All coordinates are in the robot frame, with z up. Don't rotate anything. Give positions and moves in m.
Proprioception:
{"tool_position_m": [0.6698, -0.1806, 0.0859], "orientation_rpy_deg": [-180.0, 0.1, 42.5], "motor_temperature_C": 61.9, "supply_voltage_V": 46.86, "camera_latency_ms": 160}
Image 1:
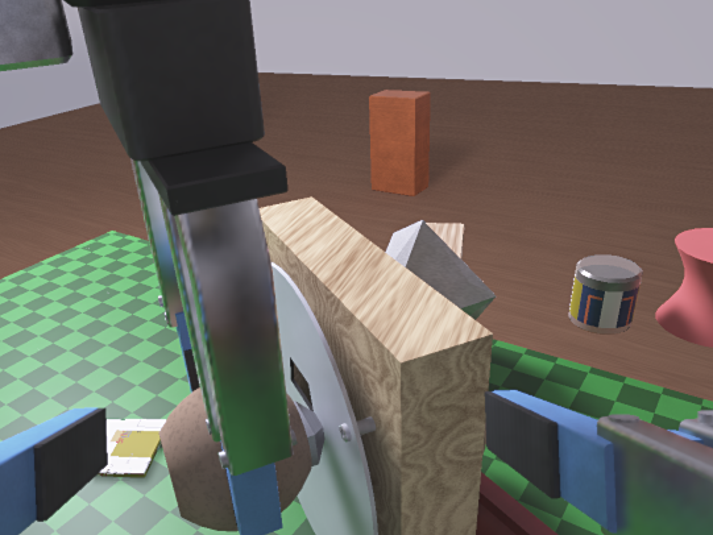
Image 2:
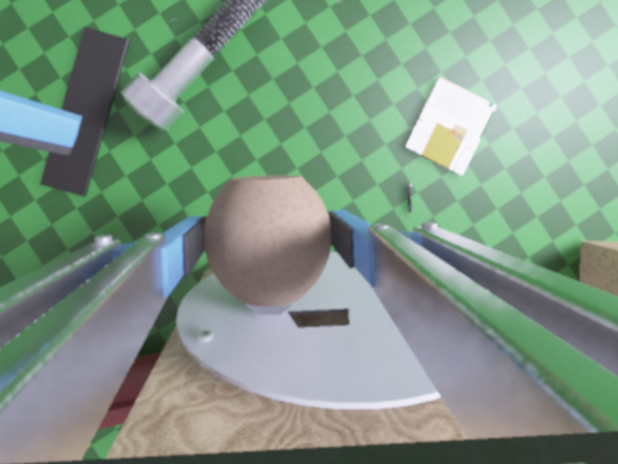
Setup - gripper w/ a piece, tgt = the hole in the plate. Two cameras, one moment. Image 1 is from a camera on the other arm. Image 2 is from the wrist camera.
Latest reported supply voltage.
46.86 V
